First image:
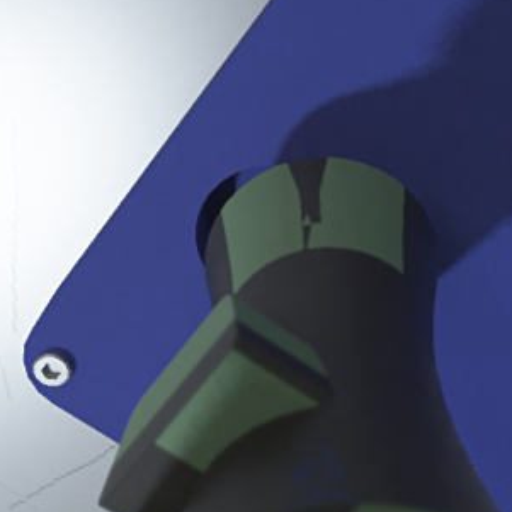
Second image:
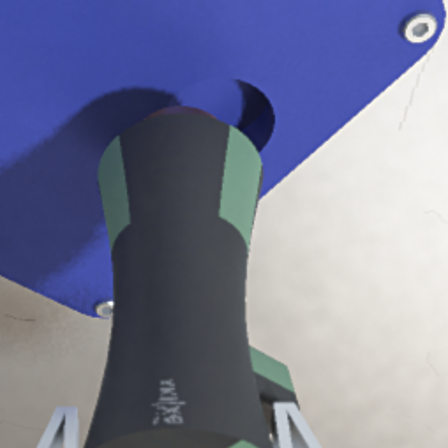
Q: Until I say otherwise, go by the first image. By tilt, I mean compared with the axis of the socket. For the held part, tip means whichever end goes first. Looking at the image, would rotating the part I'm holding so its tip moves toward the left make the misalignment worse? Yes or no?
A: Yes

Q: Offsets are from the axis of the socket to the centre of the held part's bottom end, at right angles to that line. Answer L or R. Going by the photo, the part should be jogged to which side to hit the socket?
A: L

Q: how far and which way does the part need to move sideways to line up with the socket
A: 6.3 mm left

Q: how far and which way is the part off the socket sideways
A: 6.3 mm right

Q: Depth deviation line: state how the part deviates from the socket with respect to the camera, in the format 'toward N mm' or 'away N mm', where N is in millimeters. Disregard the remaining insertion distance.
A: toward 2.2 mm

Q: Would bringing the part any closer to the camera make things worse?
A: Yes
